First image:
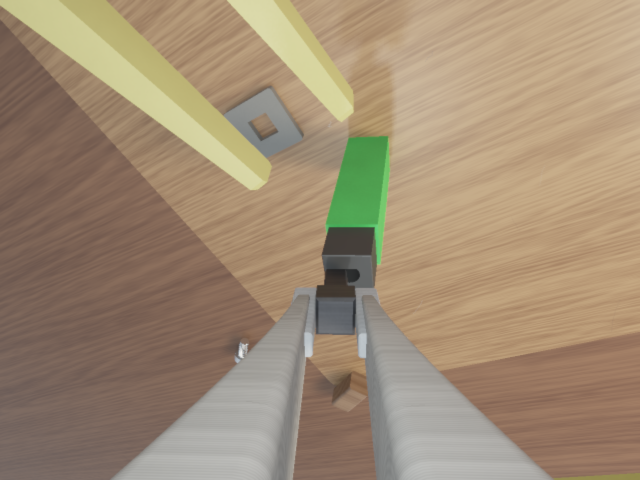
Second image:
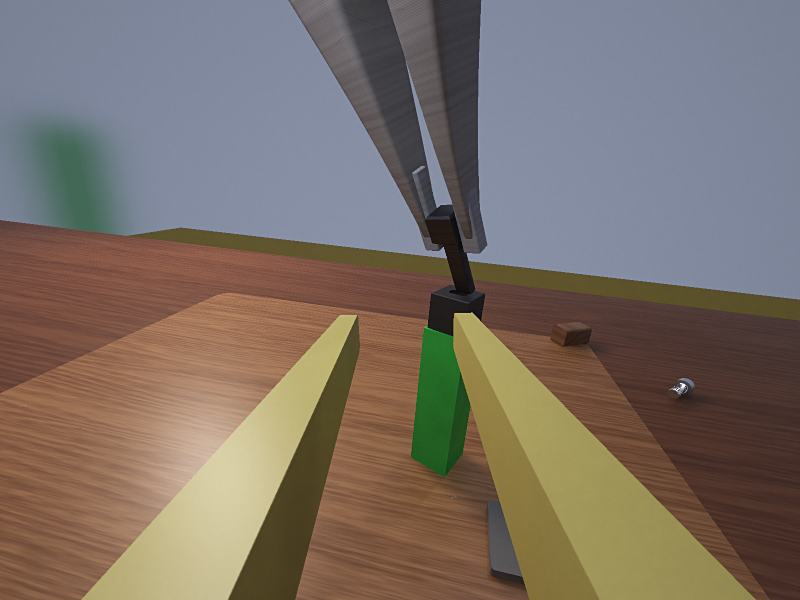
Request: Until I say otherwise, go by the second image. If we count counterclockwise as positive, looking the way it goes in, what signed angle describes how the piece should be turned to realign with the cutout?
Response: 5°

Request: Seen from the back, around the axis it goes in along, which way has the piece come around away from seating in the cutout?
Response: Clockwise

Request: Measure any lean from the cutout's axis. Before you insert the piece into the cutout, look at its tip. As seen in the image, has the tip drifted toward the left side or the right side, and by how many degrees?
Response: The right side, 19 degrees

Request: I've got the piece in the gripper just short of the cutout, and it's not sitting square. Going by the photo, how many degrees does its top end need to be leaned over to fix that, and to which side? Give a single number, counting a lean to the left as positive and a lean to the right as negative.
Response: -19°

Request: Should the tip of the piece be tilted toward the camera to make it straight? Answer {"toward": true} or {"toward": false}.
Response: {"toward": true}

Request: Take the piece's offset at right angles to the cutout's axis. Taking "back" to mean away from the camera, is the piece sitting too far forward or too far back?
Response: too far forward

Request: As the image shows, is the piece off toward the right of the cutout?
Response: Yes

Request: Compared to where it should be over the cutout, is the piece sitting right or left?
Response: right
